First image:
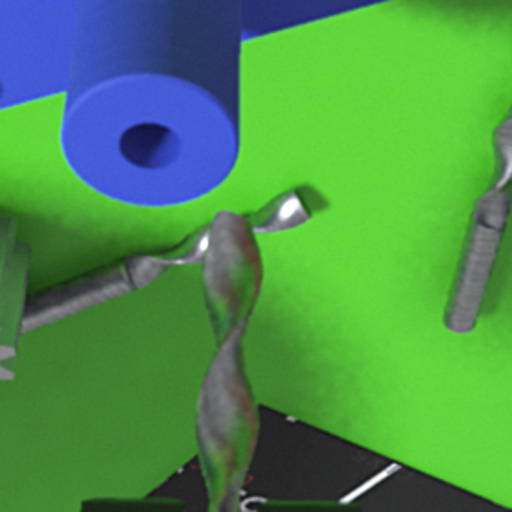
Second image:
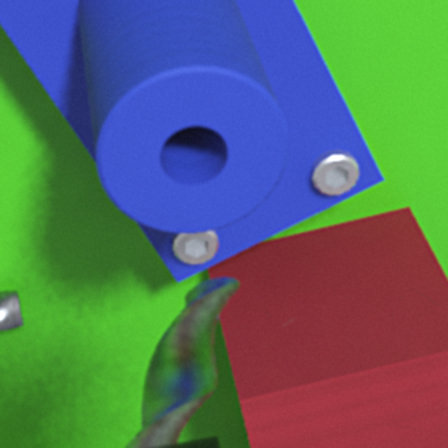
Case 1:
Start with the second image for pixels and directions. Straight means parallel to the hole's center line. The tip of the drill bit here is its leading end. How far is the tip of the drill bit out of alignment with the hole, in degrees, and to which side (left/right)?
21 degrees, right
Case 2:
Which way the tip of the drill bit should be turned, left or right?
It should be turned to the left.
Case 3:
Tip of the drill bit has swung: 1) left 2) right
2
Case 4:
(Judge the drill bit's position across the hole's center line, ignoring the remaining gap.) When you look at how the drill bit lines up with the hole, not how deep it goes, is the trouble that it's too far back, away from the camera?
Yes
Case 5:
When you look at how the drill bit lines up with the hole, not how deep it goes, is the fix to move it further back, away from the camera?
No
